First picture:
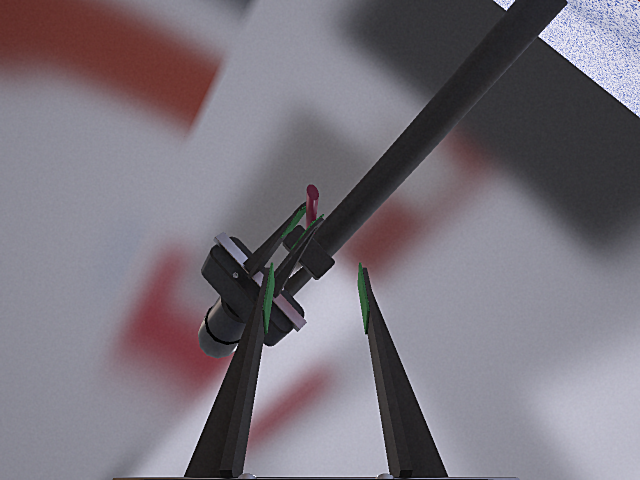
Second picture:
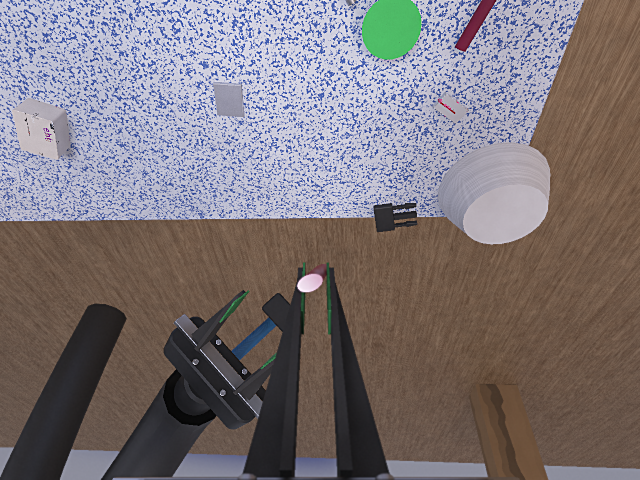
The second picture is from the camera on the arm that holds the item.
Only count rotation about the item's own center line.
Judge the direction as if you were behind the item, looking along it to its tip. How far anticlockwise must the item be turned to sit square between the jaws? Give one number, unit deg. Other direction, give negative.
-22

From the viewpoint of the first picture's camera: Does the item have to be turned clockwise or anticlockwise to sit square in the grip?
Anticlockwise
